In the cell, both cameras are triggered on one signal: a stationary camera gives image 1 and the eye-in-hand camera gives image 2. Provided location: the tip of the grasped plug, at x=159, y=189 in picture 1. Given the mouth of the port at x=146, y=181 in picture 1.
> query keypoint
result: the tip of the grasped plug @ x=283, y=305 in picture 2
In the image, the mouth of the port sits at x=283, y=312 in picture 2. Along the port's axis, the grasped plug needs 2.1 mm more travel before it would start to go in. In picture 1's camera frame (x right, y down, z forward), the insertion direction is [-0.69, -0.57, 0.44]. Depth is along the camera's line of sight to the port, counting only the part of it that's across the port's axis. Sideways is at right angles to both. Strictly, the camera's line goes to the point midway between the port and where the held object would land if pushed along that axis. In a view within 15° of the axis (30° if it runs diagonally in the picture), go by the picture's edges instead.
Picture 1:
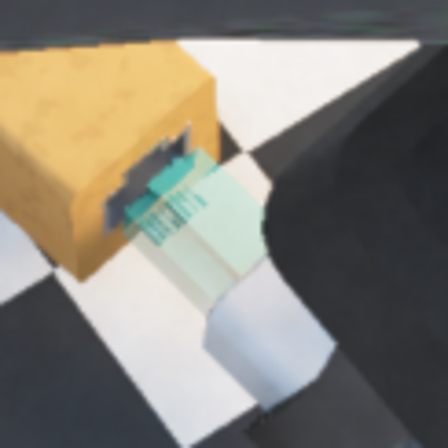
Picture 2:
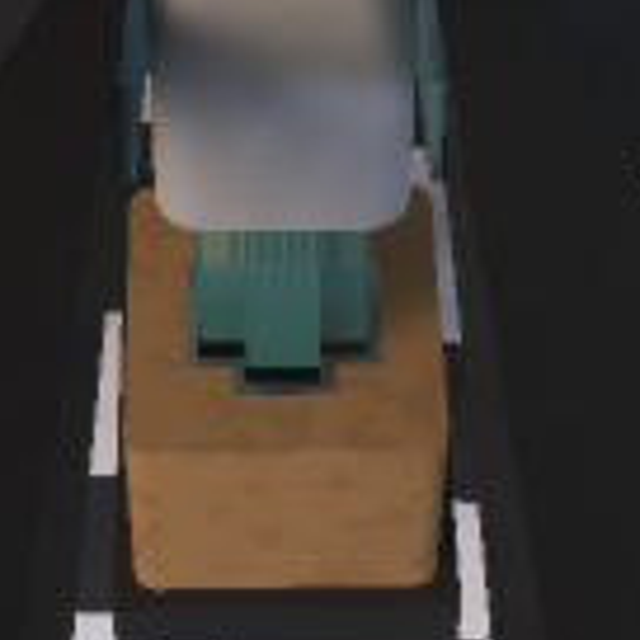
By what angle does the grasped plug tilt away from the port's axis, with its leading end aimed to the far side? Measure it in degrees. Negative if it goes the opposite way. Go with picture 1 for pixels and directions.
-6
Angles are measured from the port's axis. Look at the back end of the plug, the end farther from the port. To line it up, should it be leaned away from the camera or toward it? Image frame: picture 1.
Toward it
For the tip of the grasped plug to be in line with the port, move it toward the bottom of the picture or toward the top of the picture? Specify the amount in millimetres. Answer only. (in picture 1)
0 mm
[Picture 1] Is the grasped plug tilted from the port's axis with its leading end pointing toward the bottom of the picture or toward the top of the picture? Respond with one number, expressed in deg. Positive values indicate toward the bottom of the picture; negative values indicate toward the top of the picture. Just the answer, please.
-2
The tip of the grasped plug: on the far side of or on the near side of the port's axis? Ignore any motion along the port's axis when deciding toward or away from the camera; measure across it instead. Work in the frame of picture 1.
Near side
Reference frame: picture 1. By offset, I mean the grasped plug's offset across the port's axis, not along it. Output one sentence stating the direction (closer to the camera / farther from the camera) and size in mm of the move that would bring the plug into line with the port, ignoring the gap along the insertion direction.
Move it 1 mm farther from the camera.
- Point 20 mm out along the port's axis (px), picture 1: x=274, y=296
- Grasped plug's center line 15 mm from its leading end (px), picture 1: x=254, y=282
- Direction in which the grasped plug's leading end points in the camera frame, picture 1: [-0.69, -0.63, 0.35]
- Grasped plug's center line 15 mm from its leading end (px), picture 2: x=282, y=159
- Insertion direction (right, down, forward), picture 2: [0.00, 0.73, 0.68]
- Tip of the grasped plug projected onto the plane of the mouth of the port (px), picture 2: x=283, y=322
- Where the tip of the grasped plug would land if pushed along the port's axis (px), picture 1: x=146, y=177
